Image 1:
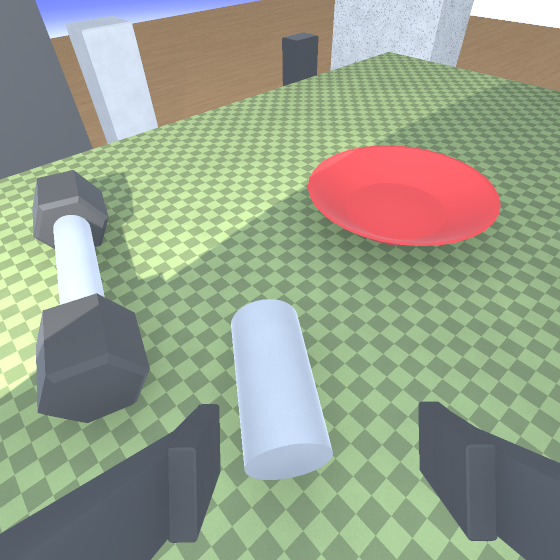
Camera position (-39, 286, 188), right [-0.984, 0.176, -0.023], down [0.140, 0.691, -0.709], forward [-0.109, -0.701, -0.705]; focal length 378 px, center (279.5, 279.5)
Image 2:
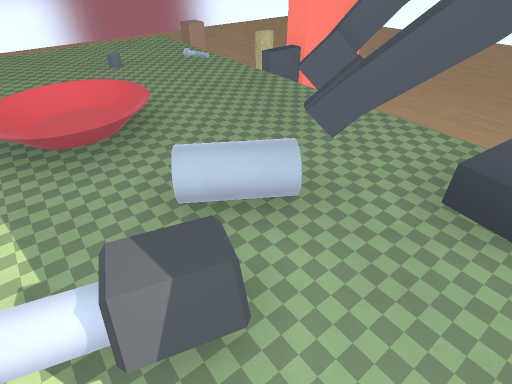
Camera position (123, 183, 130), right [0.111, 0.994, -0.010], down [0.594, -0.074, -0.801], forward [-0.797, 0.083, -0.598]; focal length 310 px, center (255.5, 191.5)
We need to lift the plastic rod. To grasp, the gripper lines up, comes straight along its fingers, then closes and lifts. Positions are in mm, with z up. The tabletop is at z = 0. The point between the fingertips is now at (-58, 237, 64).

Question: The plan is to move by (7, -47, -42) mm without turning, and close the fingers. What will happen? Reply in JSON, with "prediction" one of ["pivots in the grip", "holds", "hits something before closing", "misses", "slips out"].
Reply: {"prediction": "holds"}

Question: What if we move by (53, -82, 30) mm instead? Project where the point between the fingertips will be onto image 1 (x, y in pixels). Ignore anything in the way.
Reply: (147, 233)

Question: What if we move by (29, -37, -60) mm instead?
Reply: (239, 425)

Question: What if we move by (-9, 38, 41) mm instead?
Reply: (429, 541)

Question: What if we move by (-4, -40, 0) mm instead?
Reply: (304, 338)

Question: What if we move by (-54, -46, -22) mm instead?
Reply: (405, 339)

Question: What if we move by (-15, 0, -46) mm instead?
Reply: (348, 476)

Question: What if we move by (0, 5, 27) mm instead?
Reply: (328, 414)
